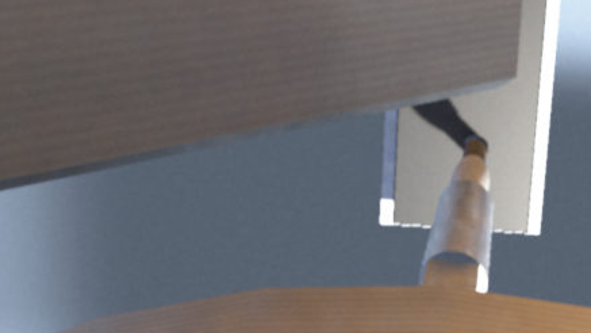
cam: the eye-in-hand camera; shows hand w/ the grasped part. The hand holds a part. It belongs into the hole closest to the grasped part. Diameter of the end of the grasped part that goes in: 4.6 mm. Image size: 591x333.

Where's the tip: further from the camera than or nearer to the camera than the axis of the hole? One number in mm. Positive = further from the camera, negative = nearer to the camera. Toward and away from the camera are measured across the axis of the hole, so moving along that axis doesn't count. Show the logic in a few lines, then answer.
Tip at (475, 150), hole at (475, 147)
Gap along the axis ≈ 1.4 mm
Pushed straight in, it lands at (475, 148)
Its miss has a component of 0.5 px further from the camera
Scale that way ≈ 4.78 px/mm
Offset = 0.5 / 4.78 = 0.1 mm
Final answer: 0.1

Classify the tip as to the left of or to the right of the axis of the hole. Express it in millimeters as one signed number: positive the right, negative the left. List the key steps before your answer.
Tip at (475, 150), hole at (475, 147)
Gap along the axis ≈ 1.4 mm
Pushed straight in, it lands at (475, 148)
Its miss has a component of 0.0 px to the left
Scale that way ≈ 5.02 px/mm
Offset = 0.0 / 5.02 = 0.0 mm
Final answer: 0.0

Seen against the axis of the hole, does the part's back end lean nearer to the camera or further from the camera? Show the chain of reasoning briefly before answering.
Tip at (475, 150)
50 mm back along its center line: (455, 266)
If it were straight, that would be at (477, 255)
The difference has a component of 10.7 px further from the camera
At about 6.25 px/mm, that's 10.7 / 6.25 = 1.7 mm
Its back end leans asin(1.7 / 50) = 2° that way, so its tip points nearer to the camera
Final answer: Further

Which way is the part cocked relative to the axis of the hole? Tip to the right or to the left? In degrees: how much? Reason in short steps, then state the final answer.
Tip at (475, 150)
50 mm back along its center line: (455, 266)
If it were straight, that would be at (477, 255)
The difference has a component of 22.5 px to the left
At about 6.76 px/mm, that's 22.5 / 6.76 = 3.3 mm
Its back end leans asin(3.3 / 50) = 4° that way, so its tip points to the right
Final answer: Right, 4 deg
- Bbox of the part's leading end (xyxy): [464, 139, 487, 161]
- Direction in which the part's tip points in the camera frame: [0.11, -0.28, 0.95]
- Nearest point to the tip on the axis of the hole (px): (475, 149)
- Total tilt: 4 deg
